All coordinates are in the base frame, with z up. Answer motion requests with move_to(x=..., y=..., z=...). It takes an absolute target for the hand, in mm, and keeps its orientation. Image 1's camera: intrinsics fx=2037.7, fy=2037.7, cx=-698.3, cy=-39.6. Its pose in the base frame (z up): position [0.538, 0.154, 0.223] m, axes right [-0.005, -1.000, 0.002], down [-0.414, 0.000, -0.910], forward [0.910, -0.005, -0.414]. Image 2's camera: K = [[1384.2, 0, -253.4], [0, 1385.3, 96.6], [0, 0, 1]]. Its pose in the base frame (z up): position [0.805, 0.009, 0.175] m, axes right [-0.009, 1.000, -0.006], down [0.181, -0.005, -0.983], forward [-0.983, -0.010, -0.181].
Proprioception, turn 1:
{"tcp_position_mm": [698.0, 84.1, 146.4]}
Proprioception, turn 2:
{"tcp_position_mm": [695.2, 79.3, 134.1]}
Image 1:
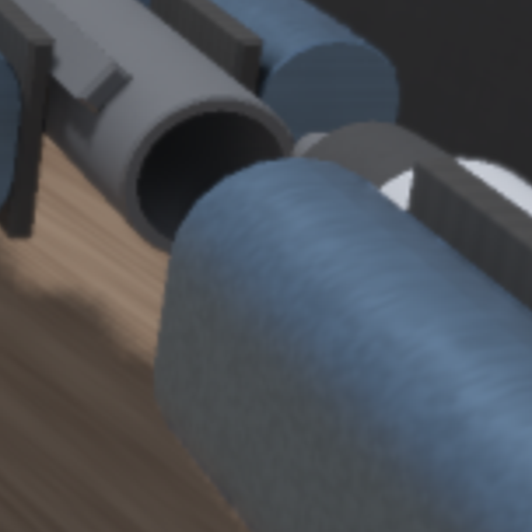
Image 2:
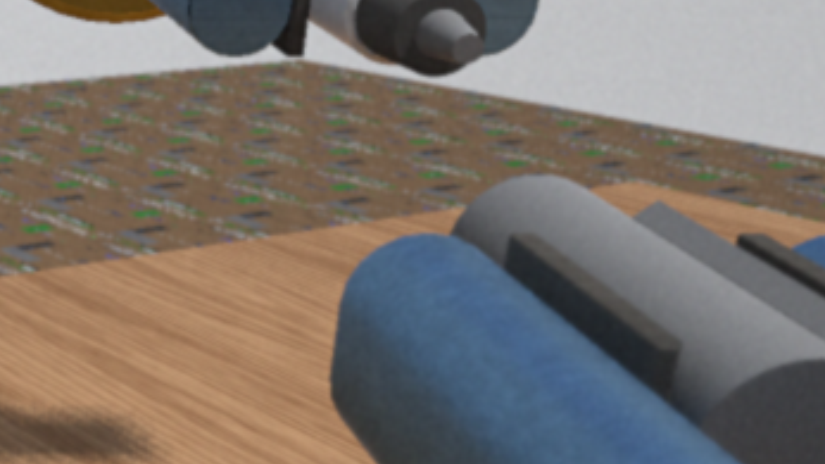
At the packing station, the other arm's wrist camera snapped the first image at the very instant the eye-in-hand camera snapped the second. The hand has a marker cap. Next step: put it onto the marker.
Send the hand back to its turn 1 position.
move_to(x=698.0, y=84.1, z=146.4)
